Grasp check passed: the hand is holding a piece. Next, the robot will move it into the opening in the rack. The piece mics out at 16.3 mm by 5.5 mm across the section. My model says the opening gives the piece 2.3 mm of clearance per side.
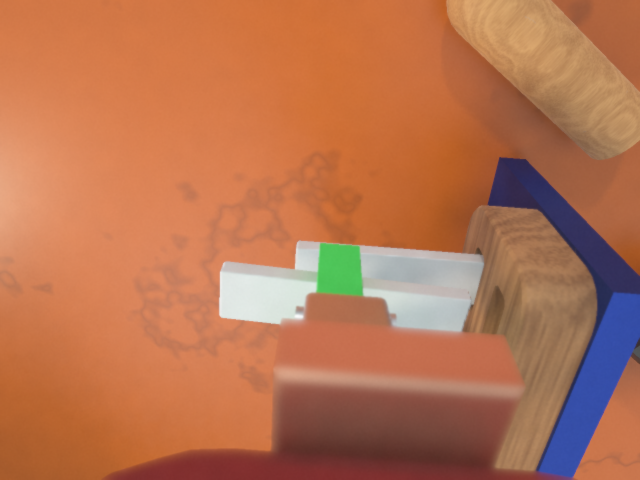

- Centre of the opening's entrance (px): (492, 321)
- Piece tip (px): (463, 317)
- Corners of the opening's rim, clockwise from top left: (495, 281), (506, 301), (488, 361), (479, 338)
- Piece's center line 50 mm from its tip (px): (290, 297)
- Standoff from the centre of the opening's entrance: 8.5 mm
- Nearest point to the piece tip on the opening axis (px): (462, 319)
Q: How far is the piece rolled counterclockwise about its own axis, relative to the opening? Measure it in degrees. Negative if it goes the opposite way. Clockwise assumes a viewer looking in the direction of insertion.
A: -2
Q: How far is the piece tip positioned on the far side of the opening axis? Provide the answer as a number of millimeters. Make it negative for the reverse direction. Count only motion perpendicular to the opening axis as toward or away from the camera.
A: -0.7
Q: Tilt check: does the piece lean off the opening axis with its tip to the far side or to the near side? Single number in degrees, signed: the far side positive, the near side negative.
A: 2
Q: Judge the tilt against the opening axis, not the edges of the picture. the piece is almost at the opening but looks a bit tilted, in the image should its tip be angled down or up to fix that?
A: its tip should be angled up.
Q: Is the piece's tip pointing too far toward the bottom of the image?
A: Yes
